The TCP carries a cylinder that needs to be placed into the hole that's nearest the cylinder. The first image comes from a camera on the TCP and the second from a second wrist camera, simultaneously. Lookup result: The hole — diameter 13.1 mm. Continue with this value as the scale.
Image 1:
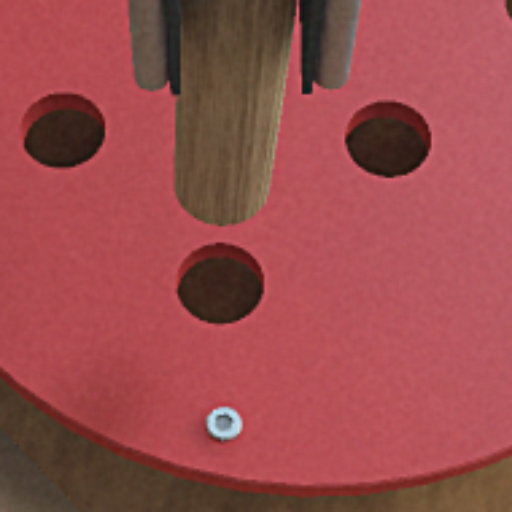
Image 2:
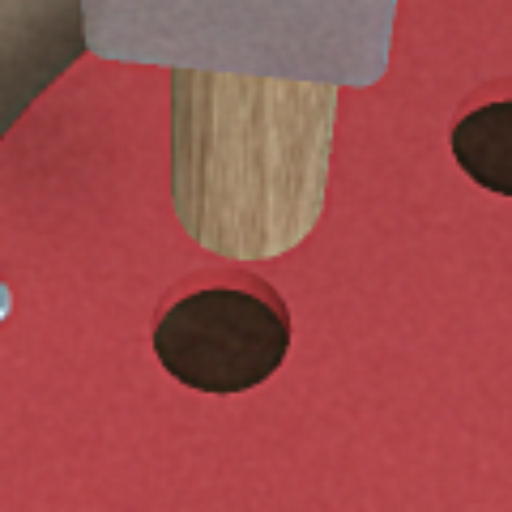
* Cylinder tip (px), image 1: [221, 182]
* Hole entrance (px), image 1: [220, 283]
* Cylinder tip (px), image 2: [247, 189]
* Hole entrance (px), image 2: [221, 329]
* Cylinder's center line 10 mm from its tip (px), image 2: [251, 129]
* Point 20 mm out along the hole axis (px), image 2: [223, 224]
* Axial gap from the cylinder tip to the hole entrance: 26.2 mm
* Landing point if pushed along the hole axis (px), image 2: [242, 331]
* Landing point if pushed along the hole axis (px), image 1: [219, 271]

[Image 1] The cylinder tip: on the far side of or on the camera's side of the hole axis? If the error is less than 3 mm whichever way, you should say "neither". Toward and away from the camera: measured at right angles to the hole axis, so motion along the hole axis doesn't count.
neither

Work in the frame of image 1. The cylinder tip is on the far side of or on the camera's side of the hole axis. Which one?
Far side

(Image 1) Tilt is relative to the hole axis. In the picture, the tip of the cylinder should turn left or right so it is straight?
right
